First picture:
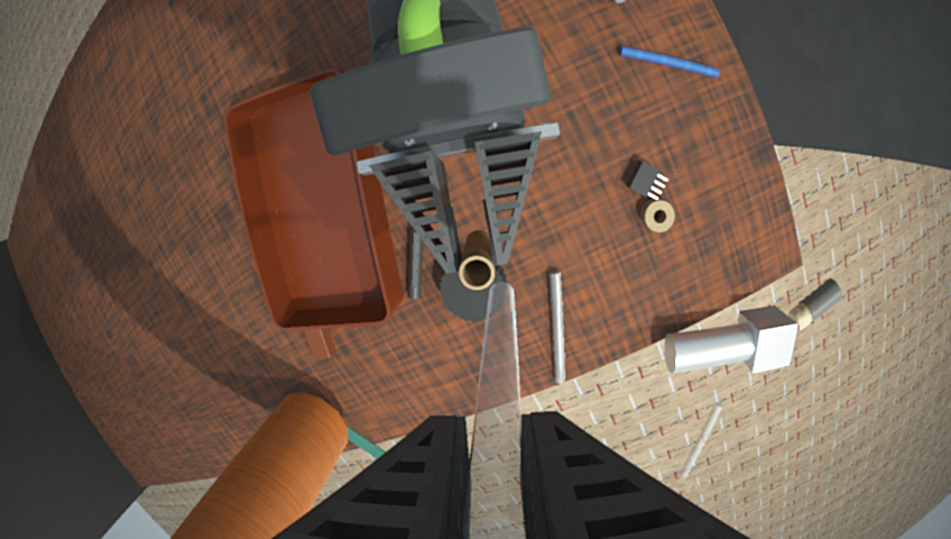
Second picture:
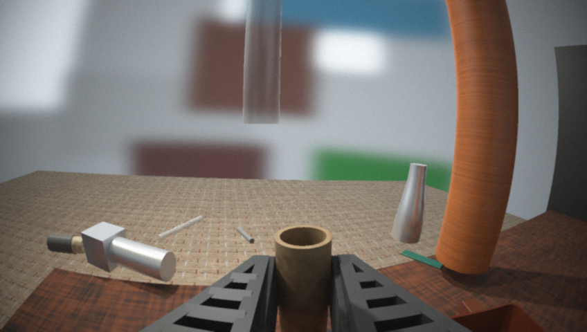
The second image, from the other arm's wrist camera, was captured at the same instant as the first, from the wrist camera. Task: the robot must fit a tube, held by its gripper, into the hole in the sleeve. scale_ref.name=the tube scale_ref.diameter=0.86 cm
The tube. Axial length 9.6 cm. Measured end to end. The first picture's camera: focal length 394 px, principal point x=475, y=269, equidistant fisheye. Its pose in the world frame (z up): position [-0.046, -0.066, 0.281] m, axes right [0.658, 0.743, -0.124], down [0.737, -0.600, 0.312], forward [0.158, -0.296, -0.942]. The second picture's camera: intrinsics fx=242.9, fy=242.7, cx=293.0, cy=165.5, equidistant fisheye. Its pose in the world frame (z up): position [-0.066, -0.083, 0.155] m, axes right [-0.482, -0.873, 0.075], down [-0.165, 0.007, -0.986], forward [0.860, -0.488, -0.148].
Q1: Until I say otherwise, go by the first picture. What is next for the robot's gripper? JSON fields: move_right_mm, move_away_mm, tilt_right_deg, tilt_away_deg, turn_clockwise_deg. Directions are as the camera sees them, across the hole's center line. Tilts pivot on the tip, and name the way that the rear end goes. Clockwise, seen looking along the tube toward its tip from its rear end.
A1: {"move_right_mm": -9.2, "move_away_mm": 2.3, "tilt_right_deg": 2, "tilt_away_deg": 2, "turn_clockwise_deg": 0}
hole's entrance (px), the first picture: x=476, y=273
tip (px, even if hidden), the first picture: x=501, y=292
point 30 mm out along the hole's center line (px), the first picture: x=474, y=301
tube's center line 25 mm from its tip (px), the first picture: x=500, y=321
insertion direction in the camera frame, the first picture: [0.03, -0.31, 0.95]
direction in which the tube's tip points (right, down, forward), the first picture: [0.07, -0.28, 0.96]
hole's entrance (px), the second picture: x=303, y=235
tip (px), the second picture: x=261, y=123
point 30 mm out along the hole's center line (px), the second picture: x=301, y=115
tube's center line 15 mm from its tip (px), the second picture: x=262, y=61
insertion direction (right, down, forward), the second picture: [0.02, 0.99, 0.13]
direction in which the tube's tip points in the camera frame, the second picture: [-0.01, 0.98, 0.17]
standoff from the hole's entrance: 28.2 mm
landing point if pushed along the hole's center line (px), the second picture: x=266, y=236
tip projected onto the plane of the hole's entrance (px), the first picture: x=499, y=267
